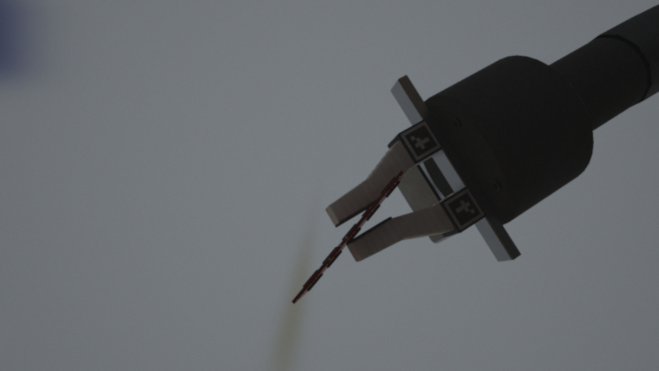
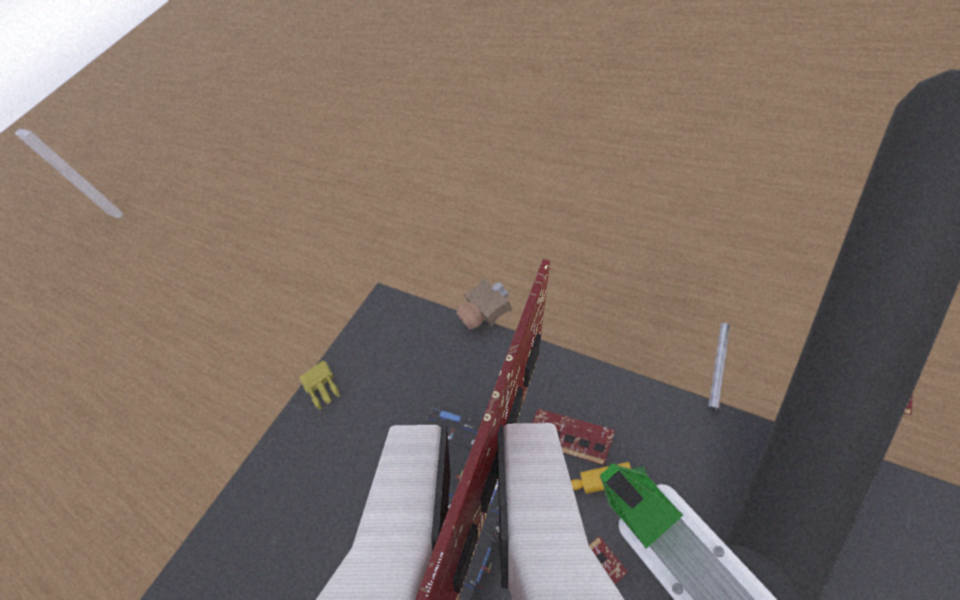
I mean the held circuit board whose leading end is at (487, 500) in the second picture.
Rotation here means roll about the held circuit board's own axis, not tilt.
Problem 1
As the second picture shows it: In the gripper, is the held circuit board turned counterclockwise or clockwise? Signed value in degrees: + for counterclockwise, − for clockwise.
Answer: -19
